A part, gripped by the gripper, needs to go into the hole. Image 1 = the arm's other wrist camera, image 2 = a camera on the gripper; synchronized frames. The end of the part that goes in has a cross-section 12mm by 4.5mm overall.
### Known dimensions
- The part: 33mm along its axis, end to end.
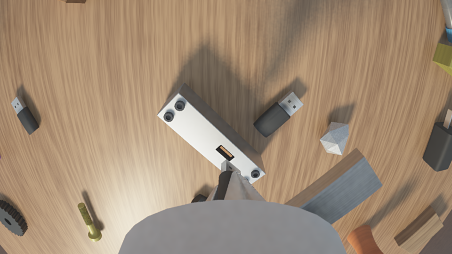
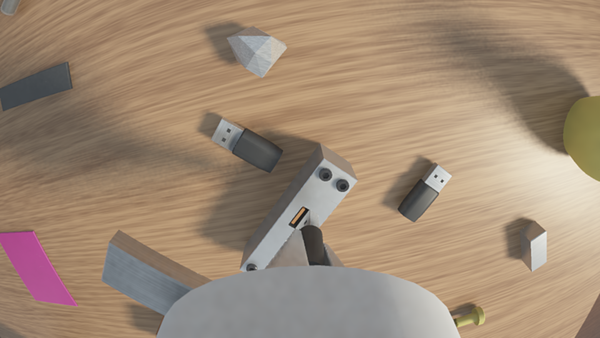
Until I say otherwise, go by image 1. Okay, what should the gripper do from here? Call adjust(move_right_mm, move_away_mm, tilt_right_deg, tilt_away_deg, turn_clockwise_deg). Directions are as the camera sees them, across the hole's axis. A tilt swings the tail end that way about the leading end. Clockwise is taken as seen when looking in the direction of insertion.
adjust(-3.1, -3.8, 2, 2, 2)
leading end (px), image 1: [231, 167]
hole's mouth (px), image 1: [225, 153]
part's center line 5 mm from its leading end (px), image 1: [231, 172]
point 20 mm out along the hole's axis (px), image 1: [225, 173]
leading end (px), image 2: [306, 221]
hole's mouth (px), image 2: [299, 218]
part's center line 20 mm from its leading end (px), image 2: [307, 250]
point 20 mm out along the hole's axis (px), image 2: [300, 243]
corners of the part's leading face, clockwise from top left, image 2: [309, 209], [318, 213], [303, 233], [294, 228]
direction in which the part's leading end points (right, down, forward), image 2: [0.01, -0.41, 0.91]
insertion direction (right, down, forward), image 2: [-0.01, -0.38, 0.92]
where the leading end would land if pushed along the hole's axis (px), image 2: [305, 210]
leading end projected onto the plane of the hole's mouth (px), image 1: [230, 158]

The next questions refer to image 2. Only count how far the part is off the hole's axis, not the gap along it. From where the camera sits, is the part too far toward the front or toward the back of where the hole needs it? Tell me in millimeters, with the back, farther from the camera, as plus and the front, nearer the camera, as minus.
-4 mm

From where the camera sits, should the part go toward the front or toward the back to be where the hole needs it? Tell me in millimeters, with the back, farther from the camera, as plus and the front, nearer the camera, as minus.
+4 mm
